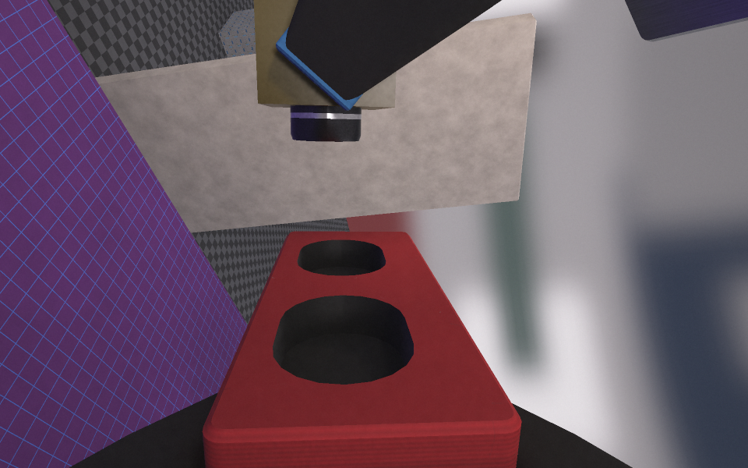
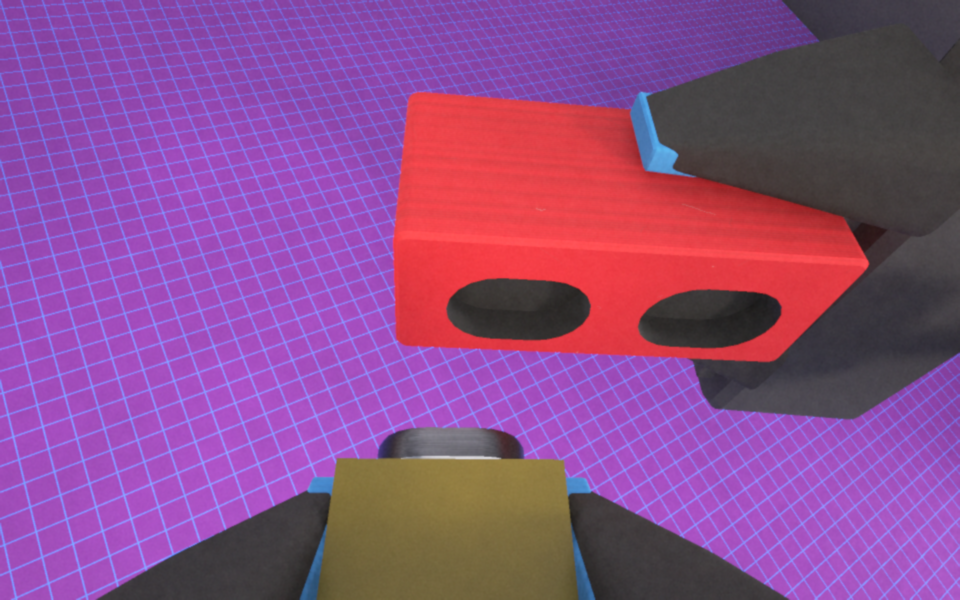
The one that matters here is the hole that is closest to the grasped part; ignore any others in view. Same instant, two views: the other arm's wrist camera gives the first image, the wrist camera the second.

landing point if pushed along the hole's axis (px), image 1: (326, 241)
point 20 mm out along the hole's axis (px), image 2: (524, 397)

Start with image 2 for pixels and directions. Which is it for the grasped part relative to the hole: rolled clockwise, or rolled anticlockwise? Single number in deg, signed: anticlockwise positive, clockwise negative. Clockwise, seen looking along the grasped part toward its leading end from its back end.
3

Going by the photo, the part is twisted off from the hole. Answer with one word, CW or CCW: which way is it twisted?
CCW

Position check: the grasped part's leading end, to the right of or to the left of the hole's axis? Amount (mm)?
left, 14 mm

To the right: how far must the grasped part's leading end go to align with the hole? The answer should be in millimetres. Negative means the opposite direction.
14
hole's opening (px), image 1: (341, 255)
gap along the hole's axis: 28 mm
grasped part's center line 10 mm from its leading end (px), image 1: (325, 100)
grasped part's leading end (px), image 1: (325, 139)
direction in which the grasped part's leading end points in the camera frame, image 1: [-0.02, 0.97, 0.25]
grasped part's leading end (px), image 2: (451, 446)
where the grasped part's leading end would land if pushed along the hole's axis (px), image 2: (453, 320)
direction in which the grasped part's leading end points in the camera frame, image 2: [-0.01, -0.80, 0.60]
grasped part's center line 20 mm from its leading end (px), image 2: (449, 563)
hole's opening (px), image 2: (518, 311)
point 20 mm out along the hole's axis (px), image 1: (342, 177)

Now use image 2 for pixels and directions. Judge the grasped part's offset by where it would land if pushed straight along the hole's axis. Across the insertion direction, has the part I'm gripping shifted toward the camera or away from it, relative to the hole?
It has shifted away from the camera.

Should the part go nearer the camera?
Yes

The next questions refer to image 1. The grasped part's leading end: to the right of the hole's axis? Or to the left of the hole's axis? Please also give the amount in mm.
left, 4 mm

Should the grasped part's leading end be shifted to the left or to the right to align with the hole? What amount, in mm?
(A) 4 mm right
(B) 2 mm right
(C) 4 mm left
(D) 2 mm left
A
